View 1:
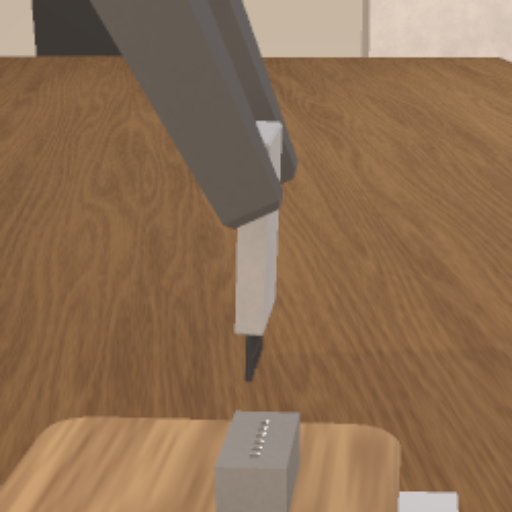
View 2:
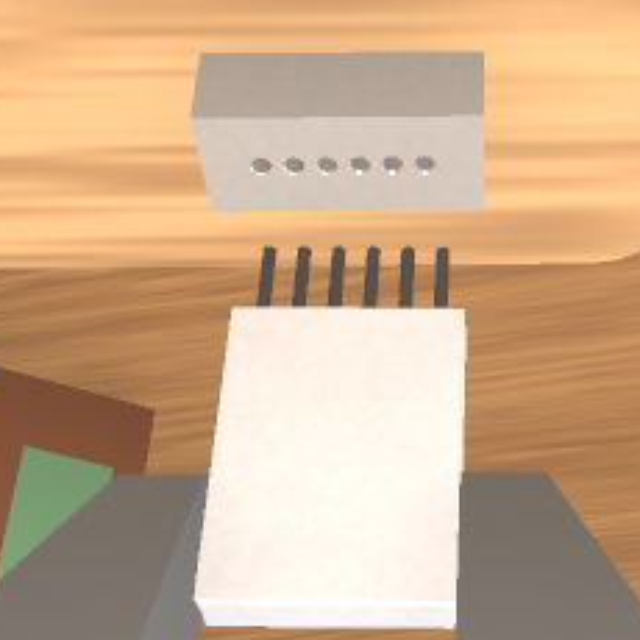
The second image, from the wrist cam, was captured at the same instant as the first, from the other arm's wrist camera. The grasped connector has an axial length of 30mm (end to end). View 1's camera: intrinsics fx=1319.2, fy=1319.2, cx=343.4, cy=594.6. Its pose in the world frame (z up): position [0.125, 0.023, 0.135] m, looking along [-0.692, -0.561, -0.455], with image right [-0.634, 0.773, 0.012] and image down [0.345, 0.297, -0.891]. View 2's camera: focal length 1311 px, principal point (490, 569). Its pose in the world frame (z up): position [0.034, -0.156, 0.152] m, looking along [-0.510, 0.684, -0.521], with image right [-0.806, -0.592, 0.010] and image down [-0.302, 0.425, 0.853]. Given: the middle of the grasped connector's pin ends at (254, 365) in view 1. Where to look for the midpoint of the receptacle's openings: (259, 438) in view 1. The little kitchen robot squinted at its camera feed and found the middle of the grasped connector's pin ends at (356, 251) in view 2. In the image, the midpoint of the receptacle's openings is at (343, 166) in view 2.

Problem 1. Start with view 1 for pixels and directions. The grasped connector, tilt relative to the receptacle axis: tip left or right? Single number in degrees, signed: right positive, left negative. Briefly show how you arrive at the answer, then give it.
Tip at (254, 365)
20 mm back along its center line: (259, 213)
If it were straight, that would be at (251, 212)
The difference has a component of 7.9 px right
At about 7.91 px/mm, that's 7.9 / 7.91 = 1.0 mm
Its tail end leans asin(1.0 / 20) = 3° that way, so its tip points left
Answer: -3

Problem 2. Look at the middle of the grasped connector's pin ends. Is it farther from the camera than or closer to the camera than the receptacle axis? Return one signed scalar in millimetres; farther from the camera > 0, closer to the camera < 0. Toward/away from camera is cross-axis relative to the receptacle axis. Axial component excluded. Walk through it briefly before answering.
View 1: tip at (254, 365), receptacle at (259, 438)
View 2: tip at (356, 251), receptacle at (343, 166)
Let g be the gap along the axis, d the offset away from view 1's camera, and s the offset to the right in view 1
s ≈ -0.5 mm
In view 1 it looks 9.8 mm out along the axis: 0.94 g + 0.35 d = 9.8
In view 2 it looks 1.4 mm across the axis (right is positive): 0.96 d + 0.26 s = 1.4
Solving: g = 9.8 mm, d = 1.6 mm
Answer: 1.6

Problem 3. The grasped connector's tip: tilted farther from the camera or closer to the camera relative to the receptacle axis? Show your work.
Tip at (254, 365)
20 mm back along its center line: (259, 213)
If it were straight, that would be at (251, 212)
The difference has a component of 0.8 px closer to the camera
At about 1.56 px/mm, that's 0.8 / 1.56 = 0.5 mm
Its tail end leans asin(0.5 / 20) = 1° that way, so its tip points farther from the camera
Answer: Farther
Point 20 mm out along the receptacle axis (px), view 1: (256, 292)
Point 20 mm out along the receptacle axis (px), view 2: (329, 364)
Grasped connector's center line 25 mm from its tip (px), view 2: (333, 548)
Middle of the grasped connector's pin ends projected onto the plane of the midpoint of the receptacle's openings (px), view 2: (361, 158)
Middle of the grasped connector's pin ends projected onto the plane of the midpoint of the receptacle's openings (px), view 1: (255, 434)

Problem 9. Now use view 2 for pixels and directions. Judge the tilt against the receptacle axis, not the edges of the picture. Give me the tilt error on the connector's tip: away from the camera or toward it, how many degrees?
Toward the camera, 3°

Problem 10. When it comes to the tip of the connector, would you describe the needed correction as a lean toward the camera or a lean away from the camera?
Away
